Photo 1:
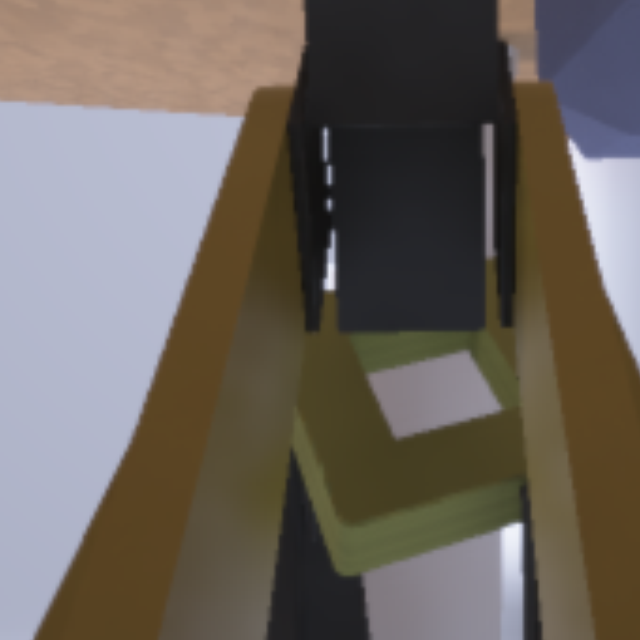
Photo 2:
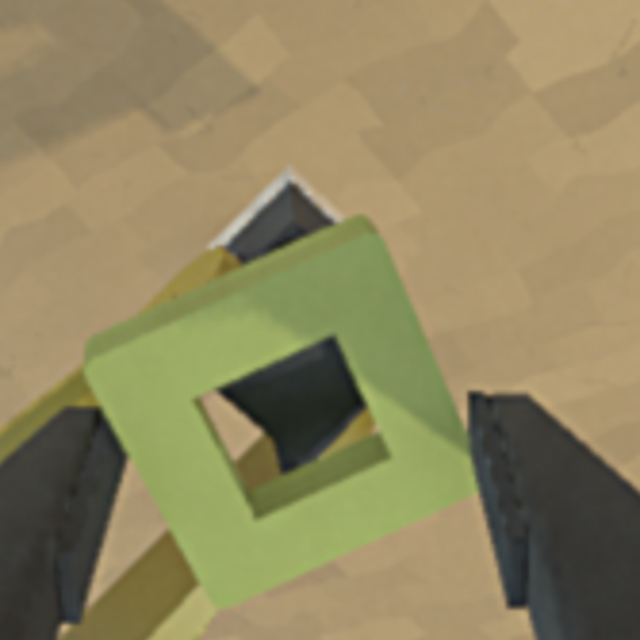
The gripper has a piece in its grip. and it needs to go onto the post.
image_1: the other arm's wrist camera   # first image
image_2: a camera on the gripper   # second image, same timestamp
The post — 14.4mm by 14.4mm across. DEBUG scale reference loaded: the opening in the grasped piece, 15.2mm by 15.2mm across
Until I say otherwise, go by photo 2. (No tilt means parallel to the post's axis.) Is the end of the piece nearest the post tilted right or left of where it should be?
left

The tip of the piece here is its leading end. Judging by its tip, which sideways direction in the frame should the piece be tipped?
Right

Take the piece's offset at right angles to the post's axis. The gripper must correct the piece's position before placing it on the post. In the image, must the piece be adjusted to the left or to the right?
To the right

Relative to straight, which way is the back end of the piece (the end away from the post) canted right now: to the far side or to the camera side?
Far side

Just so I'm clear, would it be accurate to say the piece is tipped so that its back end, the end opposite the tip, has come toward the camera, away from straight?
No

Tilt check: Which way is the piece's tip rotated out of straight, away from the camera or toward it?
The tip is rotated 1.5° toward the camera.

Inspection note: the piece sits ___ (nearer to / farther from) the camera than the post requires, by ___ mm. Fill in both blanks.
Nearer to, 1.9 mm

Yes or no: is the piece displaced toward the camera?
Yes

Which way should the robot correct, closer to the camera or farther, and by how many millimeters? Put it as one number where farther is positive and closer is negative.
+1.9 mm

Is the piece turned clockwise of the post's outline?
Yes.

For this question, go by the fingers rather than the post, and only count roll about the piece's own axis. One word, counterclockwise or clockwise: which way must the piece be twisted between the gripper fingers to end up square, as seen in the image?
clockwise

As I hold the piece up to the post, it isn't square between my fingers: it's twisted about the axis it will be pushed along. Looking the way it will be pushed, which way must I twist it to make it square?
Clockwise

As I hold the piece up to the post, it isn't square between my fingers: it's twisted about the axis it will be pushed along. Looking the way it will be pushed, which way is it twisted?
Counterclockwise
